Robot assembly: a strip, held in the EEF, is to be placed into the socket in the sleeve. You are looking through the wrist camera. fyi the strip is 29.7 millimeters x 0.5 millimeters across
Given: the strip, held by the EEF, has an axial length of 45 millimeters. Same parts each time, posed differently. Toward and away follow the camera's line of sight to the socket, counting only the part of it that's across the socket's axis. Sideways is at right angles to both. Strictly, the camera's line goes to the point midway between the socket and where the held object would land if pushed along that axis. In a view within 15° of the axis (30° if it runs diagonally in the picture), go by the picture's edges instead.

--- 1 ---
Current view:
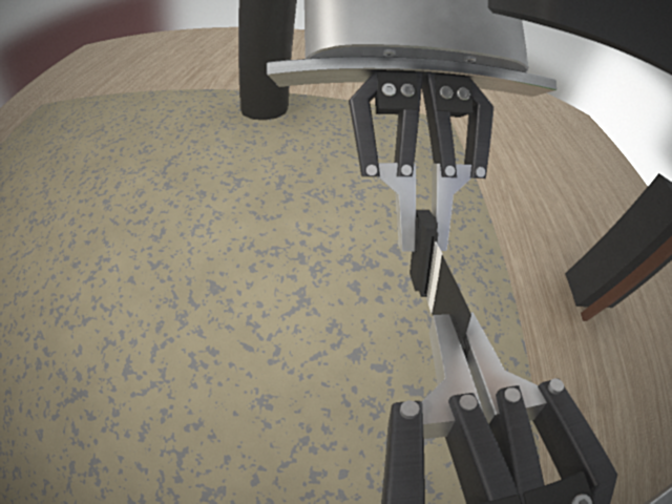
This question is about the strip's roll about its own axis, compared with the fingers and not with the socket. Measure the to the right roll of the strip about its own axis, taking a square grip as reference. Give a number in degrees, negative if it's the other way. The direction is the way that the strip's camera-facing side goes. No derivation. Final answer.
0
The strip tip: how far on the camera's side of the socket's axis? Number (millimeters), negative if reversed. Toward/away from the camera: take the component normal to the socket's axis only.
0.0
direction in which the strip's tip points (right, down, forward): [0.02, -0.50, 0.86]
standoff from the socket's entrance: 3.8 mm

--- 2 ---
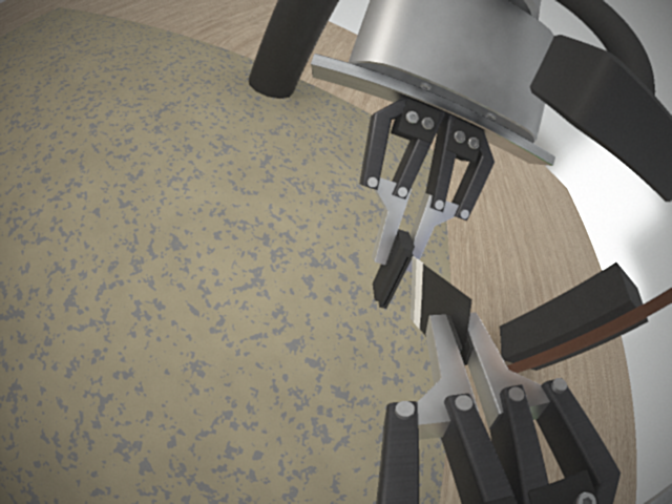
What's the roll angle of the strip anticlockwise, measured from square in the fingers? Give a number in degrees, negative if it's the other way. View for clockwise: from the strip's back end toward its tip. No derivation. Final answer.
+1
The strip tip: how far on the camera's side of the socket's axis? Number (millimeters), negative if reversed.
+5.1
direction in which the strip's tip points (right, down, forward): [-0.18, -0.28, 0.94]
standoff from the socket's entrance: 14.0 mm

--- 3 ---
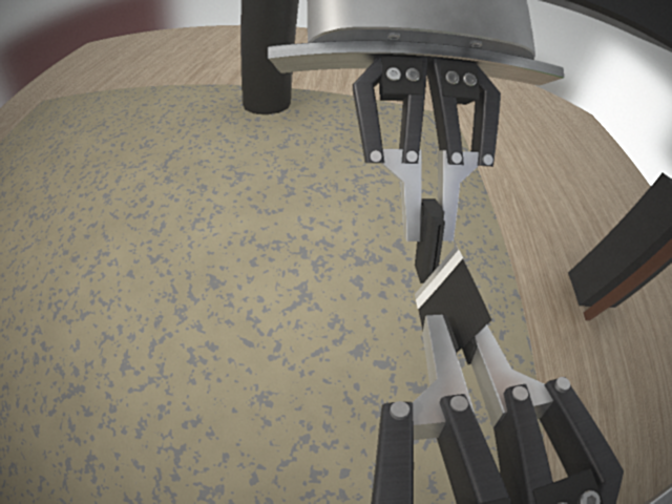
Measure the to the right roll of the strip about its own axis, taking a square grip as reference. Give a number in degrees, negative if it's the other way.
+31
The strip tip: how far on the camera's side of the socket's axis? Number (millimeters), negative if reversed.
-5.5
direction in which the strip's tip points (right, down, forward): [0.06, -0.52, 0.85]
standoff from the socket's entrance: 1.2 mm

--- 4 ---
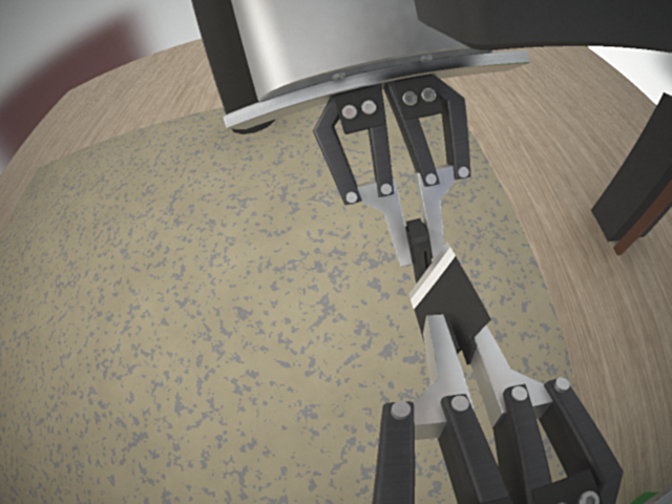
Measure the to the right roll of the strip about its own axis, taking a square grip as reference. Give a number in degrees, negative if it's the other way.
+28
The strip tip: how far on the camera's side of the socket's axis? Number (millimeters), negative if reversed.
+6.6
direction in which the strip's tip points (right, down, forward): [-0.02, -0.54, 0.84]
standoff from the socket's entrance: 1.8 mm
